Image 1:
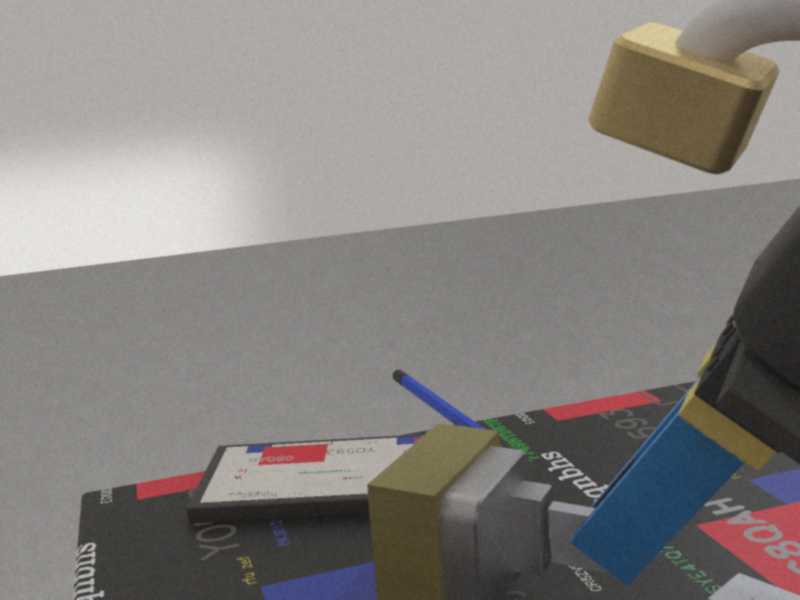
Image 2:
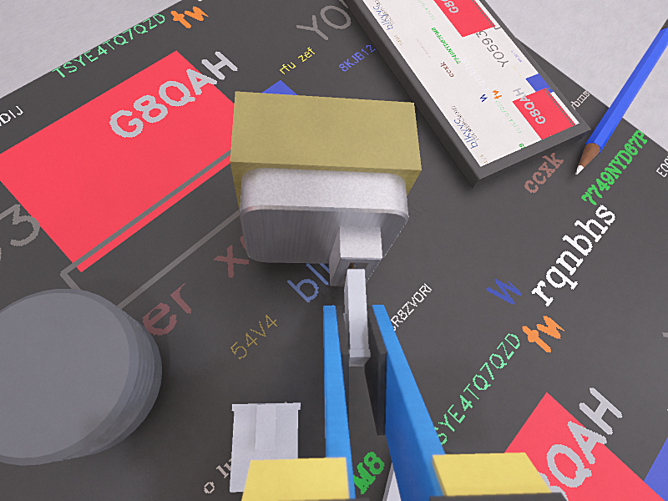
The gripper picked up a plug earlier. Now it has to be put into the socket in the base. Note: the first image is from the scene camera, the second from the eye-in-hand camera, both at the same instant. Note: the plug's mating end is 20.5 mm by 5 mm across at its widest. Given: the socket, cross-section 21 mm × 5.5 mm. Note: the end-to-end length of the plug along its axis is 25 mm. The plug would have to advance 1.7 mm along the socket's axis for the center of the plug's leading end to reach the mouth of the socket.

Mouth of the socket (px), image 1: (546, 530)
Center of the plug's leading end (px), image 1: (551, 531)
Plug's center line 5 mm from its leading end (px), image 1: (566, 534)
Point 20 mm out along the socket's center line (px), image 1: (606, 541)
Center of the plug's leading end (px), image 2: (353, 279)
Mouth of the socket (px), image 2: (353, 274)
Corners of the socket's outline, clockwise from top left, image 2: (350, 262), (368, 262), (356, 283), (340, 283)
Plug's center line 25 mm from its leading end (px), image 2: (357, 361)
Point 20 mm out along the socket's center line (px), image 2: (356, 338)
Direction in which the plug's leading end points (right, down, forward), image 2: [-0.02, -0.93, 0.37]
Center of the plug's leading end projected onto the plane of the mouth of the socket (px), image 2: (353, 274)
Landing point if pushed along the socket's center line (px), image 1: (546, 530)

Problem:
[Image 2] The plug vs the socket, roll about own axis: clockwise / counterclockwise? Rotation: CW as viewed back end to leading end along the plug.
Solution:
Counterclockwise
